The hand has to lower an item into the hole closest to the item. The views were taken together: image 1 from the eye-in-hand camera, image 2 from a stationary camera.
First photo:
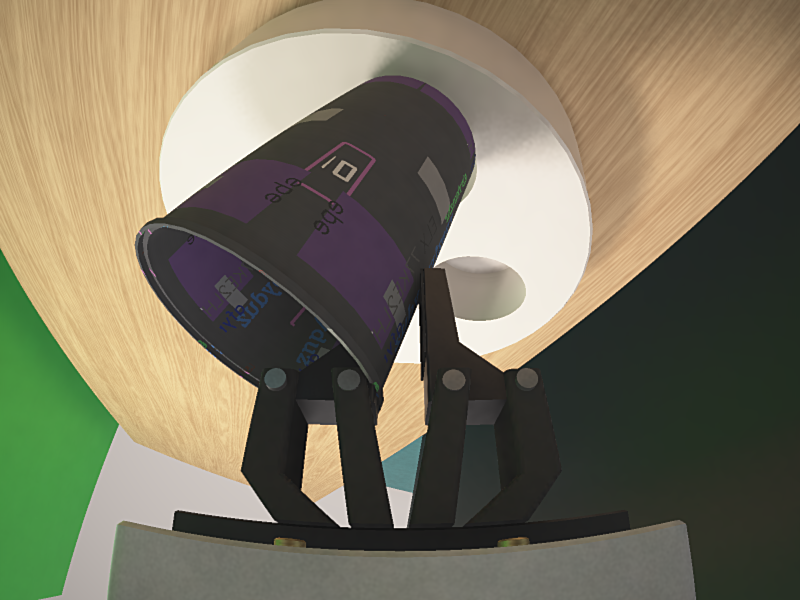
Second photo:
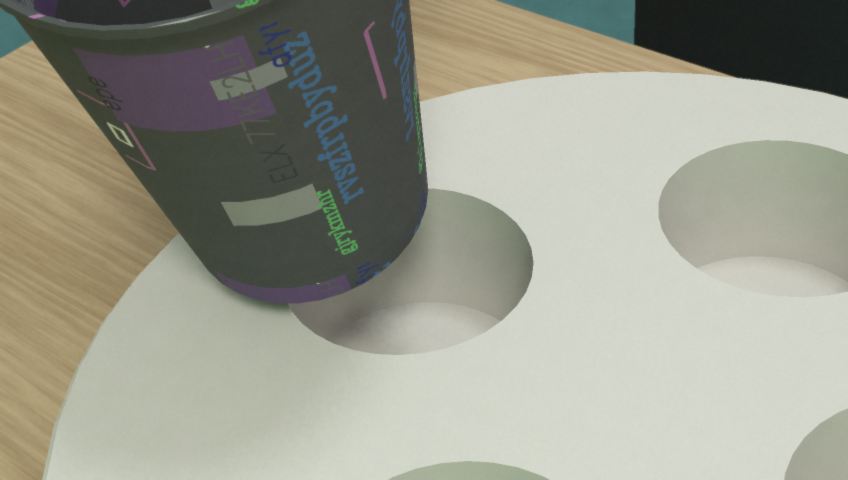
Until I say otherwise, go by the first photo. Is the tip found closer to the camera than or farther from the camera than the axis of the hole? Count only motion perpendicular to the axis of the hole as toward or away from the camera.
closer
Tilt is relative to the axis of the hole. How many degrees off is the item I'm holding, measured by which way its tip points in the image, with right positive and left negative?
15°
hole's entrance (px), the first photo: (410, 167)
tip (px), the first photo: (405, 142)
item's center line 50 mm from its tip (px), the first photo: (332, 228)
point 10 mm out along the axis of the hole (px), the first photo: (406, 181)
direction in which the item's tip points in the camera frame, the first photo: [0.43, -0.72, 0.54]
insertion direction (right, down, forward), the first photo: [0.17, -0.79, 0.59]
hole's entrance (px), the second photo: (407, 265)
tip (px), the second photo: (308, 200)
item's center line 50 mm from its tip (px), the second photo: (246, 42)
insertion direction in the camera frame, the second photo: [0.08, 0.76, 0.64]
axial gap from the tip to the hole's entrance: 14.4 mm
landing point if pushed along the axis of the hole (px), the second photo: (316, 250)
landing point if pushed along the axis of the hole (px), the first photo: (411, 122)
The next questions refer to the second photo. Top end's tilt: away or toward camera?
toward
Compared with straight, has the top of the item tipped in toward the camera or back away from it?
It has tipped 14 degrees in toward the camera.
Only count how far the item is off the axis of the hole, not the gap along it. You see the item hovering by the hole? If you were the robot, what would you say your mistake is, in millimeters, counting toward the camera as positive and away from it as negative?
-9.6 mm
